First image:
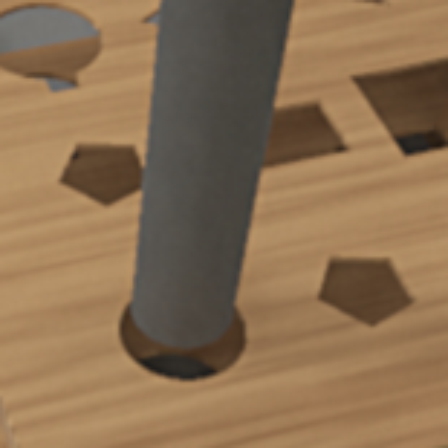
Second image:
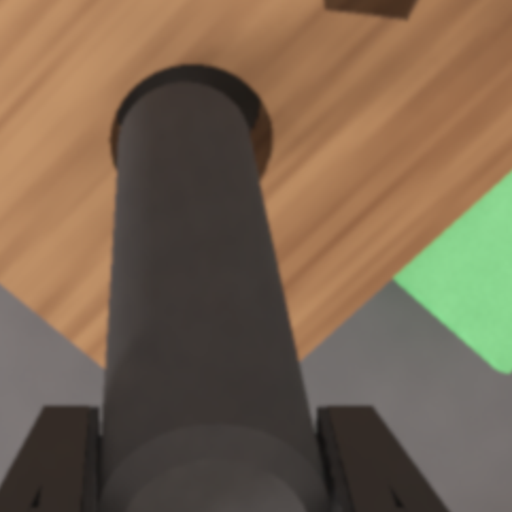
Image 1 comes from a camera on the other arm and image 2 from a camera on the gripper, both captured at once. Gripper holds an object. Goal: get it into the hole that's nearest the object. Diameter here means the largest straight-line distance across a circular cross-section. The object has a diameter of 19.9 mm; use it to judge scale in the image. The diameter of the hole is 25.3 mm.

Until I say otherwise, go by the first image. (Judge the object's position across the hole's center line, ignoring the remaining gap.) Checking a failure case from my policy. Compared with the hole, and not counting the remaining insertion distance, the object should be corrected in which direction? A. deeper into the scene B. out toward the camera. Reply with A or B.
B

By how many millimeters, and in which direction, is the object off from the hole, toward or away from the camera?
2 mm away from the camera

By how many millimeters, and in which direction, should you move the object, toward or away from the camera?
2 mm toward the camera

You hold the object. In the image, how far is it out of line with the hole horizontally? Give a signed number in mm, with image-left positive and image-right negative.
+1 mm
